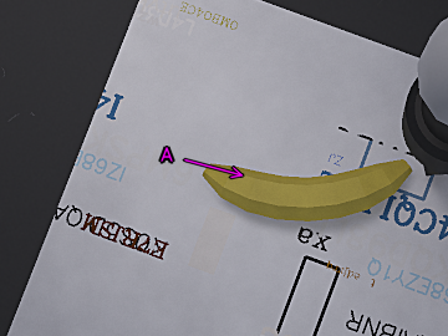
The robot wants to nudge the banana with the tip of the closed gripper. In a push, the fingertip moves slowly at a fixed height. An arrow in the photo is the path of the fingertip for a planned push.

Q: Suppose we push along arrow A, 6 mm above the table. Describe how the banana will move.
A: It slides along with almost no turn.
